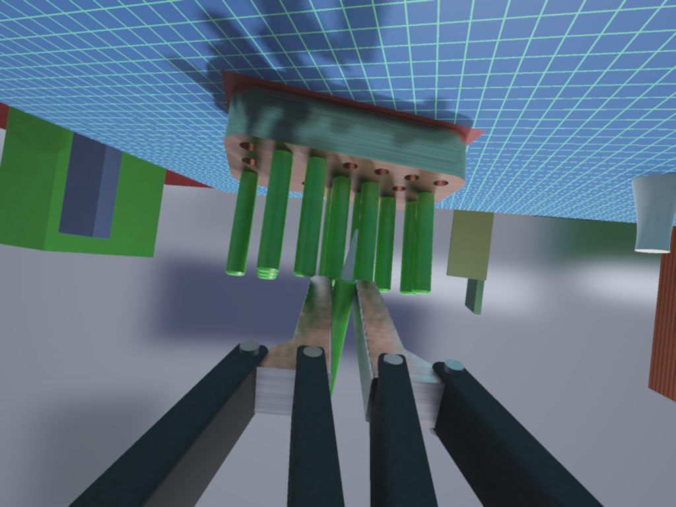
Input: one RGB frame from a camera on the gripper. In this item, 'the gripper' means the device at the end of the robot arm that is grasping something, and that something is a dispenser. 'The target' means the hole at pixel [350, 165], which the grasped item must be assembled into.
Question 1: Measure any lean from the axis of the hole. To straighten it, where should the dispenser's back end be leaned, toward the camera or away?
It should be leaned toward the camera.

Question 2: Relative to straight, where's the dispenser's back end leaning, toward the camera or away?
It's leaning away from the camera.

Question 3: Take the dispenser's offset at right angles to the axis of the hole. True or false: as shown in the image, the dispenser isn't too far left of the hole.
True

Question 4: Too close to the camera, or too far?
Too close.

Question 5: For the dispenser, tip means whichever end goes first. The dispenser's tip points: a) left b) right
b

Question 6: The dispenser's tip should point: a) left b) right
a

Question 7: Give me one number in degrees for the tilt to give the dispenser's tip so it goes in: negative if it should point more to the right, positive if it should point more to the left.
+7°
